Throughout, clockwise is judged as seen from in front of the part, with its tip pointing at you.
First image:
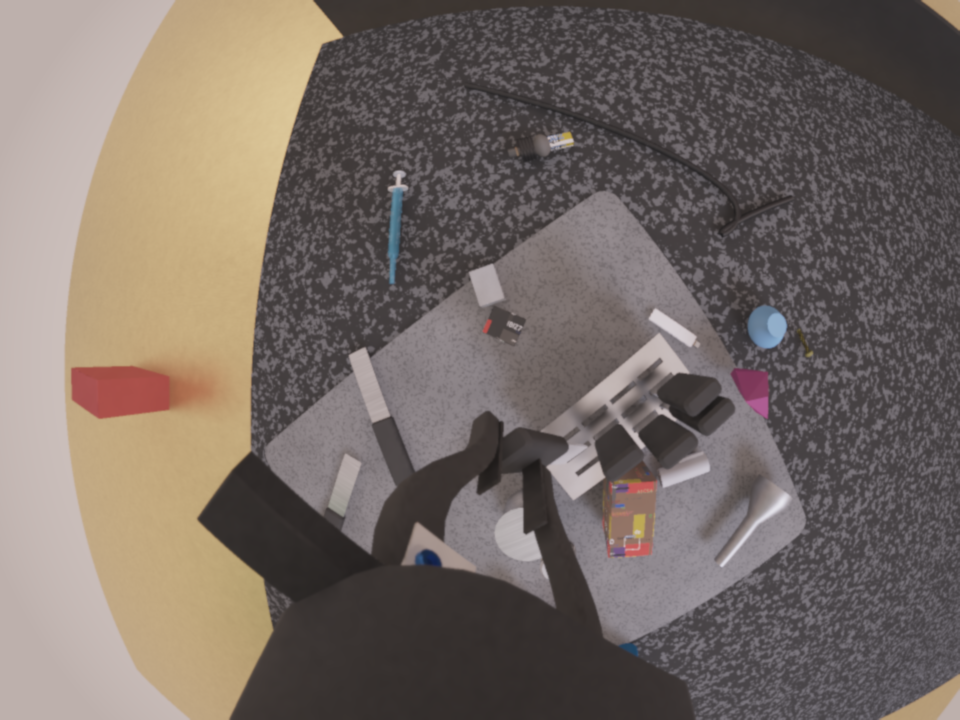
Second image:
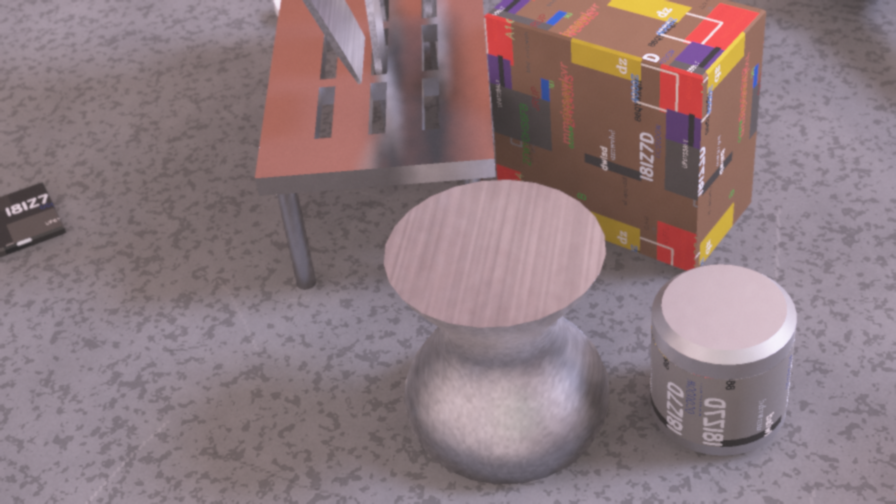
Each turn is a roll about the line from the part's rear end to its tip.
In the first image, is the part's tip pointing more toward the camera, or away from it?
away

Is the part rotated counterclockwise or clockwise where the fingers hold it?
counterclockwise

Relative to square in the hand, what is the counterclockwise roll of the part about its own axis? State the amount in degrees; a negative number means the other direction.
1.8
